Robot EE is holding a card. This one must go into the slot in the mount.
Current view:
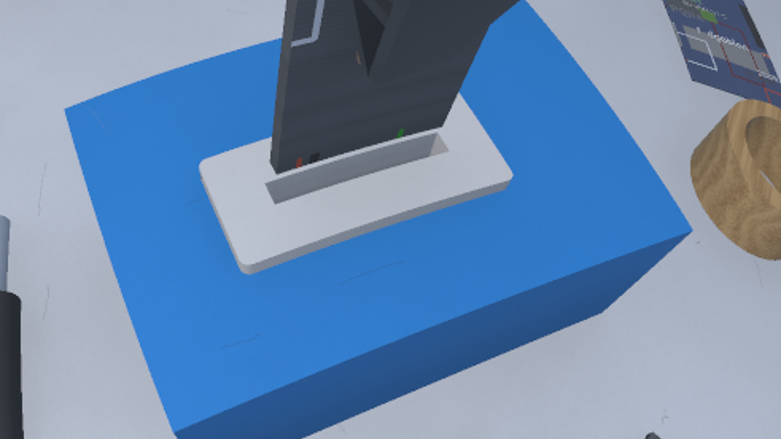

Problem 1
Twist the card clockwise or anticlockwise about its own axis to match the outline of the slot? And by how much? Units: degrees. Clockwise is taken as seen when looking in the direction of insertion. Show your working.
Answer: Across its leading end, its midline runs from (272, 169) to (438, 122)
Matched to the slot, that would run from (271, 167) to (439, 124)
So it's rolled about 2° anticlockwise
Answer: 2° clockwise
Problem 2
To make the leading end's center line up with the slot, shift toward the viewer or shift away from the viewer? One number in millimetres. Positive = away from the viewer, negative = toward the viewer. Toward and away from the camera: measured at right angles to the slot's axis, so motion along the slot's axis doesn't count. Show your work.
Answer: Leading end at (359, 142), slot at (360, 165)
Gap along the axis ≈ 3.6 mm
Pushed straight in, it lands at (356, 159)
Its miss has a component of 4.8 px away from the viewer
Scale that way ≈ 5.83 px/mm
Offset = 4.8 / 5.83 = 0.8 mm
Answer: -0.8
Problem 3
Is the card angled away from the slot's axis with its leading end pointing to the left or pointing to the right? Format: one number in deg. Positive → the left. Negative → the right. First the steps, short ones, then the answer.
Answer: Leading end at (359, 142)
10 mm back along its center line: (374, 92)
If it were straight, that would be at (369, 91)
The difference has a component of 5.2 px to the right
At about 8.68 px/mm, that's 5.2 / 8.68 = 0.6 mm
Its upper end leans asin(0.6 / 10) = 3° that way, so its leading end points to the left
Answer: 3
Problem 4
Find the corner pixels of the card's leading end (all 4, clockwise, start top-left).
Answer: (269, 163), (434, 116), (442, 127), (276, 175)
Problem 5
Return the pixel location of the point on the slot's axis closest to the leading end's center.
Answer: (363, 148)
